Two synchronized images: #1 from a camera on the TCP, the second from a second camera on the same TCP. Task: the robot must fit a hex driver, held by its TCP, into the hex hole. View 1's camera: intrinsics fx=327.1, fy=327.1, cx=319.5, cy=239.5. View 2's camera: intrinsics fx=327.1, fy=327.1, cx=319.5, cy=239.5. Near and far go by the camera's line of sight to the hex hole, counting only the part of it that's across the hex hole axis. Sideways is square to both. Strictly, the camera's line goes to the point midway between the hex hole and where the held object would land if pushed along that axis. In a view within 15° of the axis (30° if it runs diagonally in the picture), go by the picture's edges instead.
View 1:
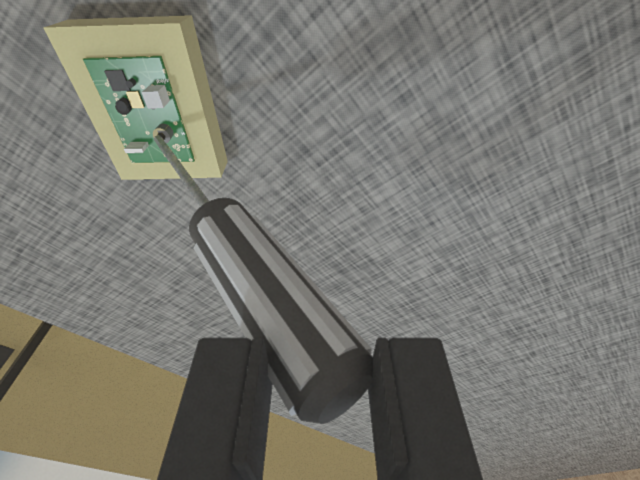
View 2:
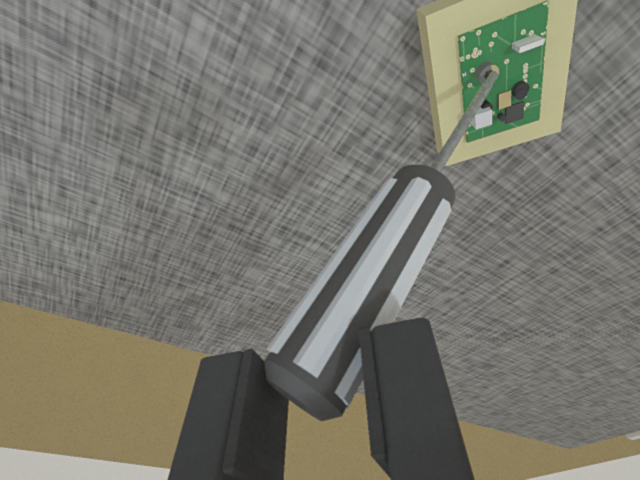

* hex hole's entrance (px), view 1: (161, 136)
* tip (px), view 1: (157, 138)
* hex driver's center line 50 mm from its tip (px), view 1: (190, 184)
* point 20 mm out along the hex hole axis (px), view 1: (145, 155)
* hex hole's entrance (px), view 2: (489, 75)
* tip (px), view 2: (493, 75)
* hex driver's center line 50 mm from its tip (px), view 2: (454, 138)
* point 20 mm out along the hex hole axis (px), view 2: (508, 90)
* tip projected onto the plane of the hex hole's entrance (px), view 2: (491, 73)
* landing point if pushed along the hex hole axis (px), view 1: (159, 136)

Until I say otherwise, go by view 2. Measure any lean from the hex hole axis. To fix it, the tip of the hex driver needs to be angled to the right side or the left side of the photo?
It needs to be angled to the left side.

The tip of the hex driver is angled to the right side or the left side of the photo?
It is angled to the right side.

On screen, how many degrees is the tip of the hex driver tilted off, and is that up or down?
11°, up

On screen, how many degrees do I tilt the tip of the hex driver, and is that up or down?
11°, down

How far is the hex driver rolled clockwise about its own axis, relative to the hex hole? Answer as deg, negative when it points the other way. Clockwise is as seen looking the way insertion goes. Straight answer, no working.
2

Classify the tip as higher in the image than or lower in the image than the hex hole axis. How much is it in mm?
higher, 0.6 mm

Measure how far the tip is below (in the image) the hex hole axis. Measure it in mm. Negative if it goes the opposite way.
-0.6

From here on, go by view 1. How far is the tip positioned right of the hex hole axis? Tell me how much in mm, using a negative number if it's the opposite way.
-0.6
